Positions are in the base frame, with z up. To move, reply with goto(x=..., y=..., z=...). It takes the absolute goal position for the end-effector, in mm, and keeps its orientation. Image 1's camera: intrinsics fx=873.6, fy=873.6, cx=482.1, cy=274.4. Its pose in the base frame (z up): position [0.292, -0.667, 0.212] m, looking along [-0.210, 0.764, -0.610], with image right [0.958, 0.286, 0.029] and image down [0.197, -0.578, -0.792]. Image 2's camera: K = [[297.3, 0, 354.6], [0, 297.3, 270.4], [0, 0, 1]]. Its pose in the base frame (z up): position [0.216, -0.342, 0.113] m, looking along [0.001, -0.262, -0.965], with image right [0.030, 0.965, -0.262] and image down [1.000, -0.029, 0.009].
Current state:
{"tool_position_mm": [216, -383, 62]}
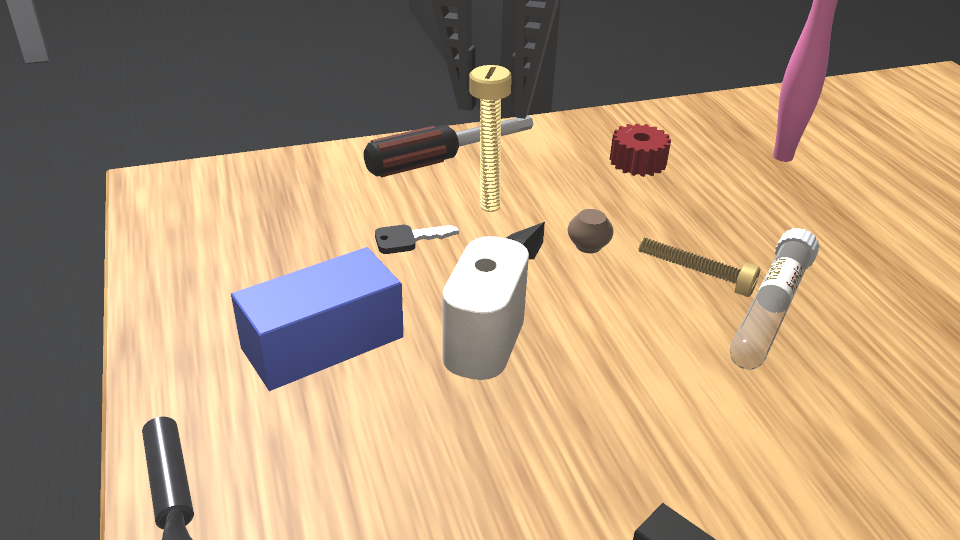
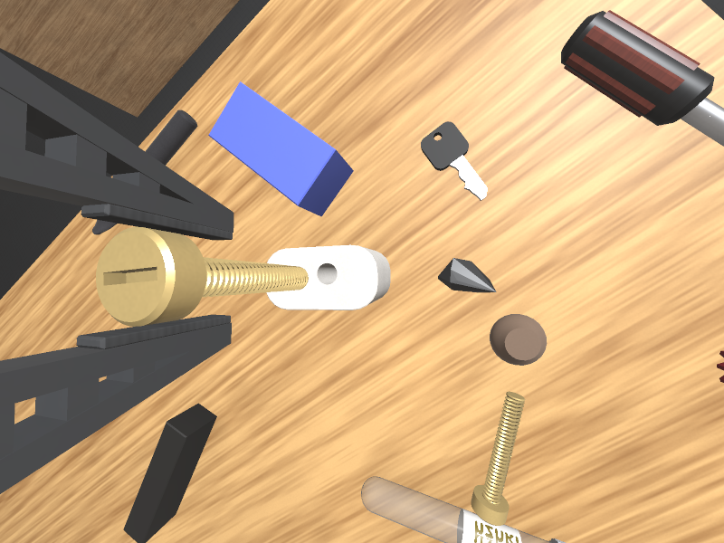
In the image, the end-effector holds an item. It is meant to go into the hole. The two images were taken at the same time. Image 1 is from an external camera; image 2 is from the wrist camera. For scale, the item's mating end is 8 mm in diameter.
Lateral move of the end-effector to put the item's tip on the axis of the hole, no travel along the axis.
goto(x=215, y=-383, z=62)

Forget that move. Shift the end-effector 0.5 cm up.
goto(x=216, y=-383, z=67)
